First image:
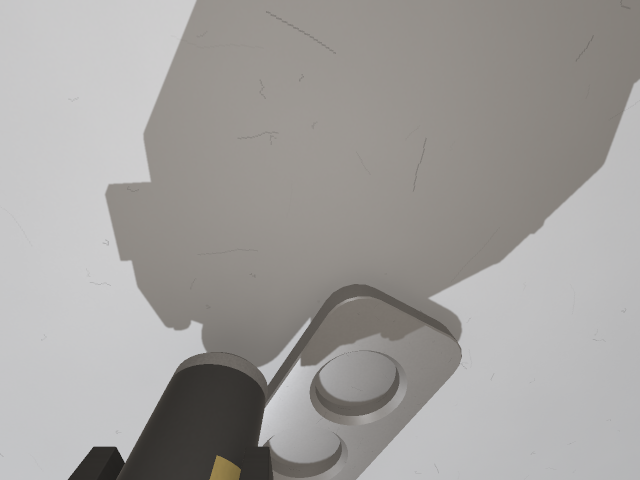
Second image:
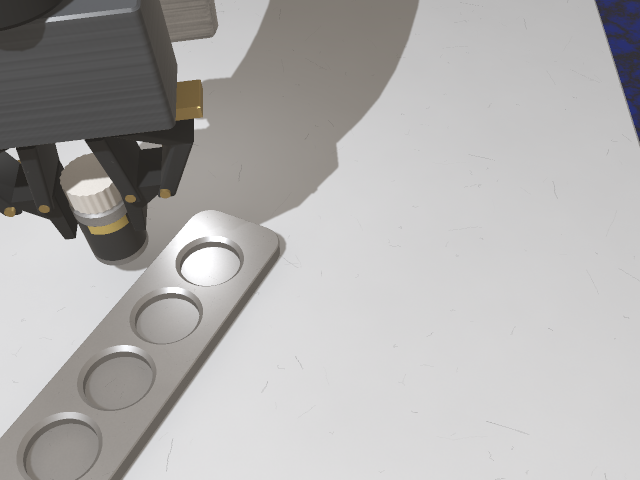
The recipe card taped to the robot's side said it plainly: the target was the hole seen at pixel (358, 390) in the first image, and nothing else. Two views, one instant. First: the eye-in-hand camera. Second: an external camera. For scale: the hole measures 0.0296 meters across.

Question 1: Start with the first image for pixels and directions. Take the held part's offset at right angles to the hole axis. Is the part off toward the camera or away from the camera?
toward the camera
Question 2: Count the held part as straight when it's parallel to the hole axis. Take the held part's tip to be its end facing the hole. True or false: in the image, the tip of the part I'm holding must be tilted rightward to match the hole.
False
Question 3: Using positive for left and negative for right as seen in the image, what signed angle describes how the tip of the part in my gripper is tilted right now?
-4°
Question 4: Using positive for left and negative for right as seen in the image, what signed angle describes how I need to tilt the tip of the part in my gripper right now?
4°
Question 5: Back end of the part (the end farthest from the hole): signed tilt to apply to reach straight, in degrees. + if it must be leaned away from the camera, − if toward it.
-6°
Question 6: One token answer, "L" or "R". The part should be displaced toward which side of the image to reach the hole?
R
